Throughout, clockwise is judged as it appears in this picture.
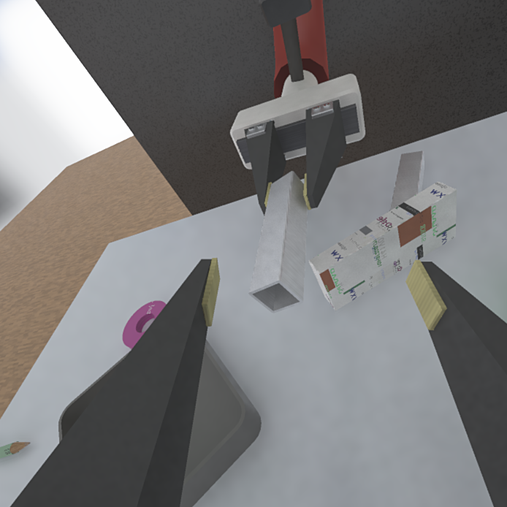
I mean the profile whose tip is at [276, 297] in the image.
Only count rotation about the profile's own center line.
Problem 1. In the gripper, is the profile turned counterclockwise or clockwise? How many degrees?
20° counterclockwise

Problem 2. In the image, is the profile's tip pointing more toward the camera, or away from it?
toward

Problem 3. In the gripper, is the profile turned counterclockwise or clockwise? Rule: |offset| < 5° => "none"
counterclockwise
